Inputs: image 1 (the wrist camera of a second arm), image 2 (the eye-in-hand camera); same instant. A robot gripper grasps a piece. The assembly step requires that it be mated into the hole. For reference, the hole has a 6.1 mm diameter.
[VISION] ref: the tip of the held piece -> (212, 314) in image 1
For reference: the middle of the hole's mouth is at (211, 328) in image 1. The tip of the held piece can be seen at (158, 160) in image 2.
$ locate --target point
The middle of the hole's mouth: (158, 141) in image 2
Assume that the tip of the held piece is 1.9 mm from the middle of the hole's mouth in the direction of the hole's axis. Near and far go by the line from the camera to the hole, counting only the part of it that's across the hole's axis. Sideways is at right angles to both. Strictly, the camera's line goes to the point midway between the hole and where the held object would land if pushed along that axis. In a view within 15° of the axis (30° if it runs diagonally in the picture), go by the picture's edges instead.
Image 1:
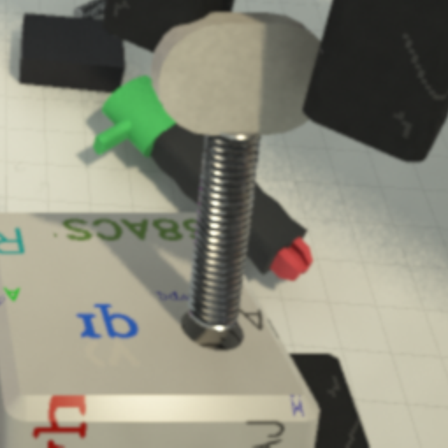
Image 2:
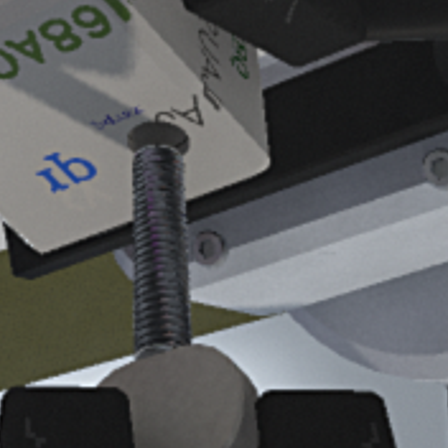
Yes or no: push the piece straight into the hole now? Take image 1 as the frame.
Yes. It's lined up and straight, so guide it straight in.
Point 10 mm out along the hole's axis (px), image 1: (221, 243)
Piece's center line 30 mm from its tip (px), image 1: (243, 37)
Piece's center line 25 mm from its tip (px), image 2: (164, 409)
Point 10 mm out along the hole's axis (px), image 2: (160, 228)
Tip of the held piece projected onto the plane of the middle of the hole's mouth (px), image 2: (157, 144)
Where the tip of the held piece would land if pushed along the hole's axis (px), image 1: (210, 330)
